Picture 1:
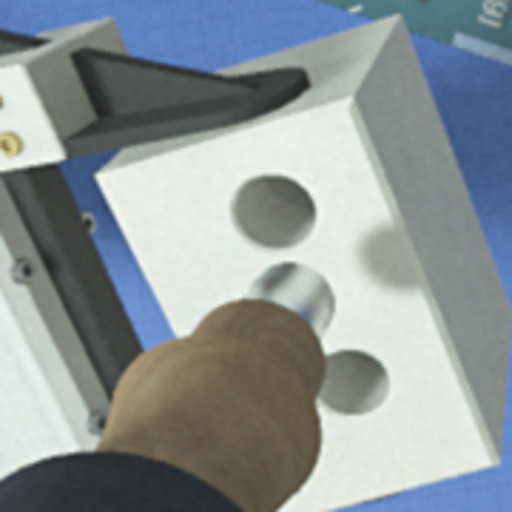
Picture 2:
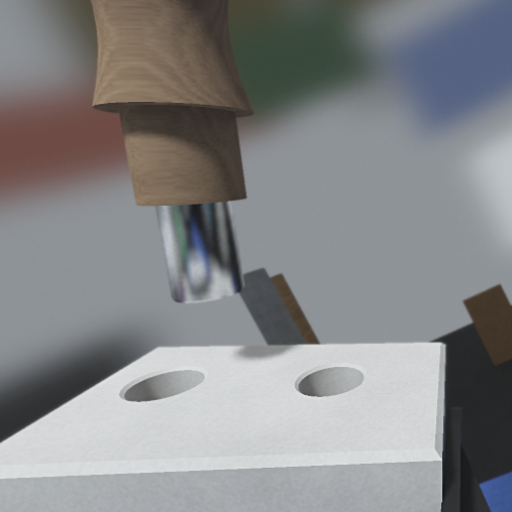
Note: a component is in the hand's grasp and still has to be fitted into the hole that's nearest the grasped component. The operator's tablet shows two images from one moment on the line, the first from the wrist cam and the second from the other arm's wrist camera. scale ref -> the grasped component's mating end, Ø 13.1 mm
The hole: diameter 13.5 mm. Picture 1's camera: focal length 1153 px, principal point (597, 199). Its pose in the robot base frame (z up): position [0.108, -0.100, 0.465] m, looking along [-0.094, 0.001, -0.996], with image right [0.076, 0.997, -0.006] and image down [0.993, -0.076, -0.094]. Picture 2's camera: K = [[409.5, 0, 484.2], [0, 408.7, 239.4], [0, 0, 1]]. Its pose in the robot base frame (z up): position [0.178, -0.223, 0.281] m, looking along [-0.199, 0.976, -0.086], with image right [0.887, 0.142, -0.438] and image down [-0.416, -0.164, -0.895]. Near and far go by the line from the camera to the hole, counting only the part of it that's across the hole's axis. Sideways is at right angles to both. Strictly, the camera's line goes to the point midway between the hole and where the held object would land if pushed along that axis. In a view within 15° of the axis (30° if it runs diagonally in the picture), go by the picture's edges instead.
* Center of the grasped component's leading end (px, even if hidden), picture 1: (293, 300)
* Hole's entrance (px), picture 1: (275, 214)
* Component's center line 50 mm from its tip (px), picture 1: (182, 487)
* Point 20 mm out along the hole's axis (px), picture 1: (244, 265)
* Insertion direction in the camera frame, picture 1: [-0.03, -0.37, 0.93]
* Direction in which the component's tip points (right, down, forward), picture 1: [0.00, -0.33, 0.94]
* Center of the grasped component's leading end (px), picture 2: (209, 293)
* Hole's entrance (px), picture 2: (166, 382)
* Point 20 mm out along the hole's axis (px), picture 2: (154, 291)
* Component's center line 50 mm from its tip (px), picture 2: (170, 44)
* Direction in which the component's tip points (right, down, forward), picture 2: [0.03, 0.98, 0.19]
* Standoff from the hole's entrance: 18.2 mm
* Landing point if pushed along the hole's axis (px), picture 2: (217, 372)
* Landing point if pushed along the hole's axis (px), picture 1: (317, 250)
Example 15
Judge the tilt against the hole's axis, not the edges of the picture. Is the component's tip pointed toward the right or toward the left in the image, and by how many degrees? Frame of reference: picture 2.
Toward the right, 3°
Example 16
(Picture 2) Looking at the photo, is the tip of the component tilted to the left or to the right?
To the right.
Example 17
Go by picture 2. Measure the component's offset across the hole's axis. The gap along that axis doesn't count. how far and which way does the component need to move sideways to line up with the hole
9.1 mm left
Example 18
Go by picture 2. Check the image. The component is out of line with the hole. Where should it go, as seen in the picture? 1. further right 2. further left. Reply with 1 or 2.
2
